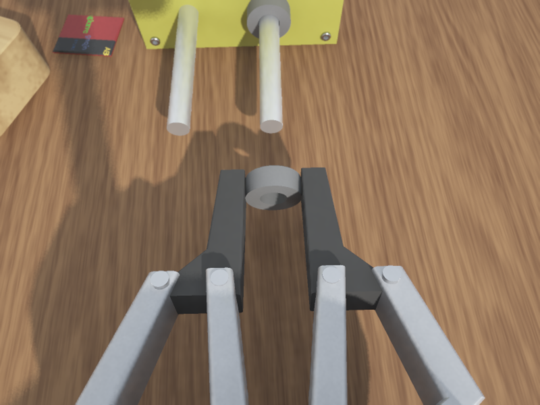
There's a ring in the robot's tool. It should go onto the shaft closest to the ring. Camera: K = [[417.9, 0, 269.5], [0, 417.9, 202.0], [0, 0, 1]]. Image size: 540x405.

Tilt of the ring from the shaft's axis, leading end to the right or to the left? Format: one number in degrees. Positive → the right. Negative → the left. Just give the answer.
0
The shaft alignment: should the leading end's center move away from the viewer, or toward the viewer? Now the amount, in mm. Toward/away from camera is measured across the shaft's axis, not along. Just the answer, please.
Away, 3 mm
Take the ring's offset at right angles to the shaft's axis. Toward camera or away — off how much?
3 mm toward the camera.
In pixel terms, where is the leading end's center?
(273, 178)
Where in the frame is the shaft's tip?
(271, 126)
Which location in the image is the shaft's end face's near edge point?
(271, 119)
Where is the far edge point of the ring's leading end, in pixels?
(273, 191)
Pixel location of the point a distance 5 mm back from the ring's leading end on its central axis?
(273, 192)
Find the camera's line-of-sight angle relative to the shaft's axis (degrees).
55°
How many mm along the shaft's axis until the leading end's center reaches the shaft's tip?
23 mm
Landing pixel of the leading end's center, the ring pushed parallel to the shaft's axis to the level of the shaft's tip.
(271, 121)
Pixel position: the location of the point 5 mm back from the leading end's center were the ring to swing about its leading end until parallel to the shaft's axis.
(273, 192)
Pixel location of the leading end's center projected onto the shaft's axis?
(272, 183)
